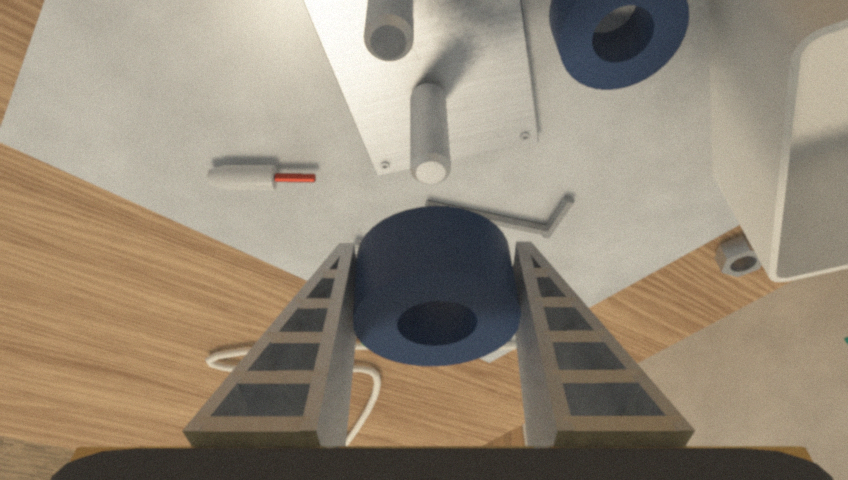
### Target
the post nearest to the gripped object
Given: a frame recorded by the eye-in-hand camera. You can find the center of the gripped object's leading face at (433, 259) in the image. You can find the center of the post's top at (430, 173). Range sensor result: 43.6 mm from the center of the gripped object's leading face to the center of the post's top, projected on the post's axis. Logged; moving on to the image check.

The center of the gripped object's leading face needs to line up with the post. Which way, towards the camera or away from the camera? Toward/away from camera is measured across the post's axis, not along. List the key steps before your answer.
Leading end at (433, 259), post at (430, 173)
Gap along the axis ≈ 43.6 mm
Pushed straight on, it lands at (429, 155)
Its miss has a component of 17.2 px towards the camera
Scale that way ≈ 2.36 px/mm
Offset = 17.2 / 2.36 = 7.3 mm
Answer: Away

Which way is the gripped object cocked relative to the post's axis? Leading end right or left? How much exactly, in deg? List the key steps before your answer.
Leading end at (433, 259)
20 mm back along its center line: (437, 322)
If it were straight, that would be at (435, 322)
The difference has a component of 1.7 px right
At about 4.09 px/mm, that's 1.7 / 4.09 = 0.4 mm
Its back end leans asin(0.4 / 20) = 1° that way, so its leading end points left
Answer: 1 degree left

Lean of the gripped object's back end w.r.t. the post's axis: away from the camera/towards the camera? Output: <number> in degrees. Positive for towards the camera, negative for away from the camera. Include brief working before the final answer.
If it were straight, the gripped object would be seen about 50° from end-on
It's seen about 50° from end-on
Its back end leans 50 - 50 = 0°
Answer: 0
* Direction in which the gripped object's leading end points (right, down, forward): [-0.04, -0.74, 0.67]
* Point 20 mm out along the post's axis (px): (432, 216)
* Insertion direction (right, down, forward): [-0.02, -0.74, 0.67]
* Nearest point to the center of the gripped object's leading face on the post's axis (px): (434, 276)
